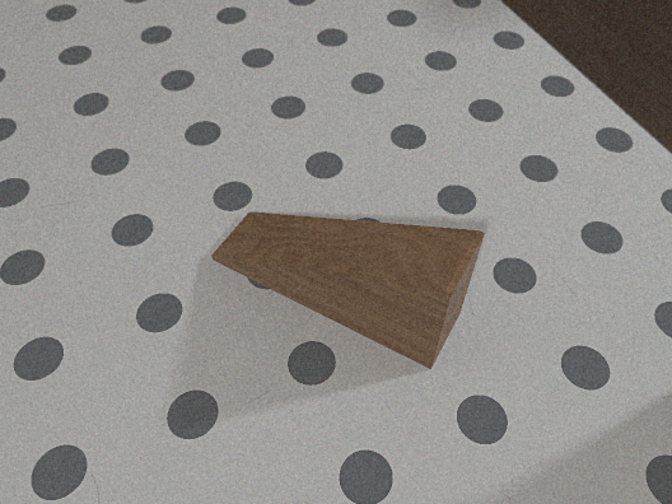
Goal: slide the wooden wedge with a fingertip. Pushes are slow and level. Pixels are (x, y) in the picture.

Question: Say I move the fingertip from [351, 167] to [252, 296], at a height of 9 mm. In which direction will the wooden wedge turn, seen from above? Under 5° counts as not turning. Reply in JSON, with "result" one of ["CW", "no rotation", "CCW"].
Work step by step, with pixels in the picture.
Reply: In the picture, it goes mostly down.
The center of mass is at [365, 277]. Projected to the push's height, it's at [364, 287].
The push's line passes left of the center of mass.
Pushing down, left of the center of mass, turns it counterclockwise.
Answer: {"result": "CCW"}
